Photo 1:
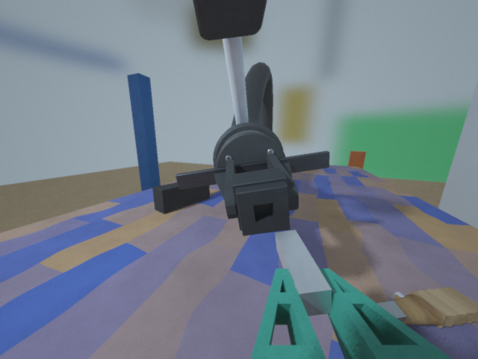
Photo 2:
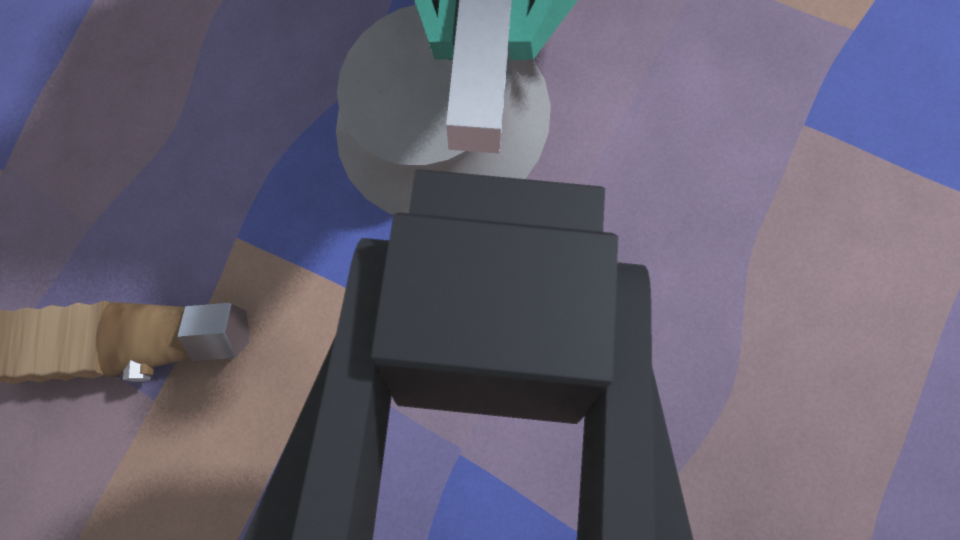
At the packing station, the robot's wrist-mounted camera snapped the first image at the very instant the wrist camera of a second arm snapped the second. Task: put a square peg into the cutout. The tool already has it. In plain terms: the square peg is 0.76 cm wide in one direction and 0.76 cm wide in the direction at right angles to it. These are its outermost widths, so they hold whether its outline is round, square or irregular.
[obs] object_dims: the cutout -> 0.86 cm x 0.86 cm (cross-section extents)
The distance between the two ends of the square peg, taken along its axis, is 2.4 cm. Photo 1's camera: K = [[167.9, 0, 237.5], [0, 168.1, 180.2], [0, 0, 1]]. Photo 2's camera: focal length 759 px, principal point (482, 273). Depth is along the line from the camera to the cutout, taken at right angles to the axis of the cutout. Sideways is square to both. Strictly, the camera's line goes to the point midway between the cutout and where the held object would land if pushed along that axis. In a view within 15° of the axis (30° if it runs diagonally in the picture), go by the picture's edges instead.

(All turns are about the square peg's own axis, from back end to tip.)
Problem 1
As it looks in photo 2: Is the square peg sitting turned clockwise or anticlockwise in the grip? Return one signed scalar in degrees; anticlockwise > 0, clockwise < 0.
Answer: -9
